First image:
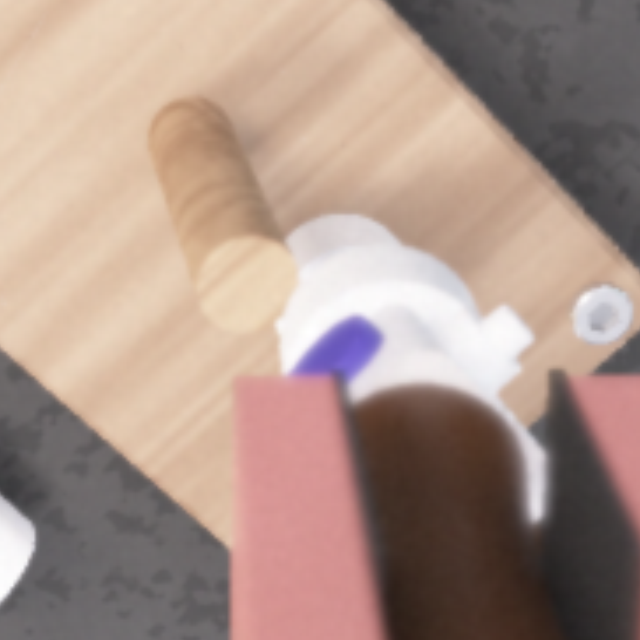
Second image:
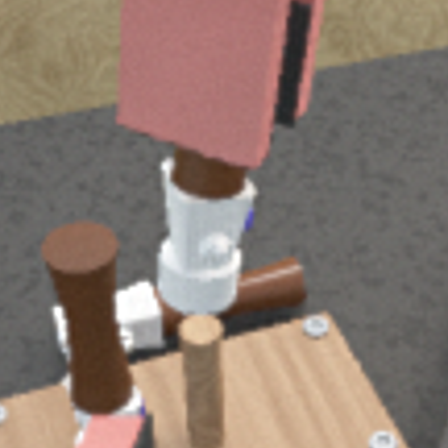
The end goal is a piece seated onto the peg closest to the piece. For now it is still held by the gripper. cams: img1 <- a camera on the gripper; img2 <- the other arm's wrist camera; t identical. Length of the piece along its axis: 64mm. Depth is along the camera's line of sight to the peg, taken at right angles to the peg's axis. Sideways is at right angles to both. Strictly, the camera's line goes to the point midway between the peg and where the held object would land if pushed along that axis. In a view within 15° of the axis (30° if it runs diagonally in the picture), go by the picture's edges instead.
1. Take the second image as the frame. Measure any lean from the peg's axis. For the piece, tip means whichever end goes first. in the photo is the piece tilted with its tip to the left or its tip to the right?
left
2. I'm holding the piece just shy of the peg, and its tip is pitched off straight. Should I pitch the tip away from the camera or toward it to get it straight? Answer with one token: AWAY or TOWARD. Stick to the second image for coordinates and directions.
AWAY
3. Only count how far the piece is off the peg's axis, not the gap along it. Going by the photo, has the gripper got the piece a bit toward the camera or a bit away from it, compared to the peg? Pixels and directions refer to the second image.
A bit toward the camera, 7.3 mm.
